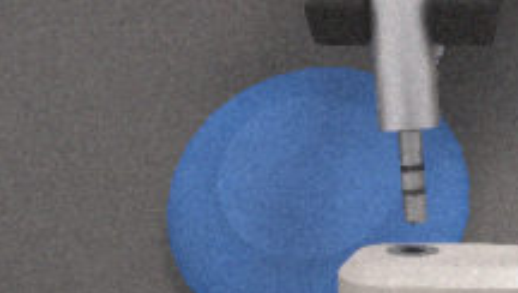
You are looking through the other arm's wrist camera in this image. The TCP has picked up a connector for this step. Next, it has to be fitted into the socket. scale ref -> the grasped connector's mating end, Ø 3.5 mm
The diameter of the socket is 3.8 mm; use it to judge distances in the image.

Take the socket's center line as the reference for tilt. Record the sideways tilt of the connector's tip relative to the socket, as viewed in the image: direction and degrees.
Right, 4°
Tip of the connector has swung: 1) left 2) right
2
